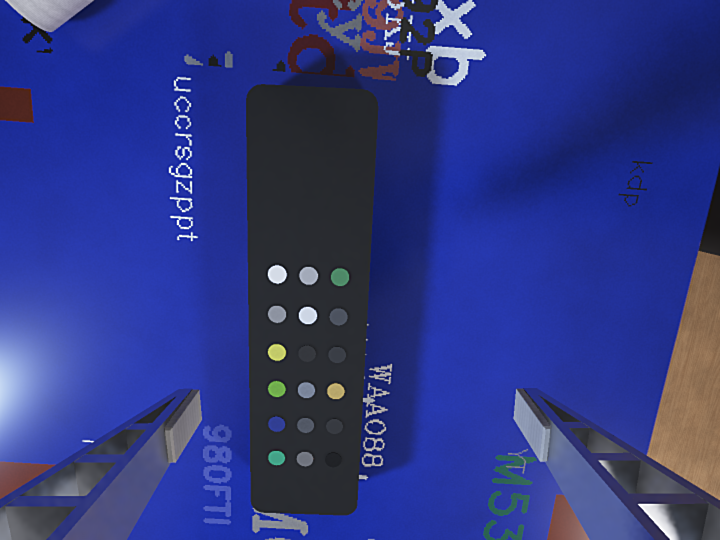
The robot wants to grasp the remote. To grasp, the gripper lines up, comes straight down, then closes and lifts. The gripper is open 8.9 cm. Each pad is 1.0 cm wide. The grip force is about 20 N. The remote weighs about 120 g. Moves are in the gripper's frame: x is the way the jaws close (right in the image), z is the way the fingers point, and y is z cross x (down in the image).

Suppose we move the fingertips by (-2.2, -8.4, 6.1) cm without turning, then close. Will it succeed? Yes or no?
Yes

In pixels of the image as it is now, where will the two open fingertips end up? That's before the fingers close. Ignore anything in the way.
(179, 115) and (416, 115)

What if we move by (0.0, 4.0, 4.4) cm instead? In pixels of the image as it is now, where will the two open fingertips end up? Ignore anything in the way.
(247, 436) and (468, 435)

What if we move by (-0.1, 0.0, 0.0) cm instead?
(199, 404) and (512, 403)
